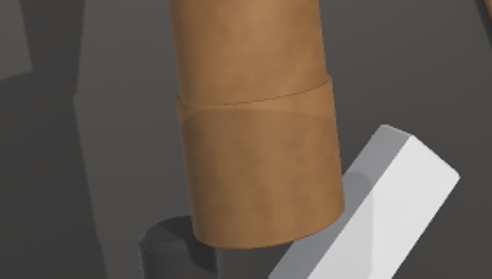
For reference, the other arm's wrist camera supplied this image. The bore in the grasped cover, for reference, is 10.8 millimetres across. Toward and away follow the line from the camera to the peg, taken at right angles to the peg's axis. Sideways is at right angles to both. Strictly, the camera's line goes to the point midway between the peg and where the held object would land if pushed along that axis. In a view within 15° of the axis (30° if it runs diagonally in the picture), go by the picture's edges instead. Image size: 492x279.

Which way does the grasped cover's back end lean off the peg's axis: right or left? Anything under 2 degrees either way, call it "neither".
neither
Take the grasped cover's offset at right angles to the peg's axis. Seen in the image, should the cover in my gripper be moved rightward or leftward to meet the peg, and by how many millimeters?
Leftward, 13.4 mm
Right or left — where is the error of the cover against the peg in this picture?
Right
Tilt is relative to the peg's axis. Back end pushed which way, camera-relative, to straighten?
Toward the camera.
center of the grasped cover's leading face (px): [271, 217]
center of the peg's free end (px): [176, 228]
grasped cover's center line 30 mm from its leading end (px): [247, 16]
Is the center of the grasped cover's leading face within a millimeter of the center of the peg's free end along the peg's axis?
yes
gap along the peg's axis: 0.9 mm
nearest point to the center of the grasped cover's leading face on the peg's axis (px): [175, 223]
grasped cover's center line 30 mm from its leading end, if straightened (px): [253, 17]
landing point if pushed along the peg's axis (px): [272, 223]
